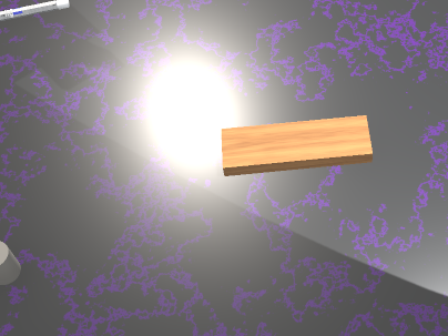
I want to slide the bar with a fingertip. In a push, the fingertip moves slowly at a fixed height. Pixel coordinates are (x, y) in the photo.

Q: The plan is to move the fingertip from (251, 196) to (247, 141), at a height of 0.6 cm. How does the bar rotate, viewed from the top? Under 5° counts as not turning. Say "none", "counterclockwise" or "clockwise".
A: clockwise
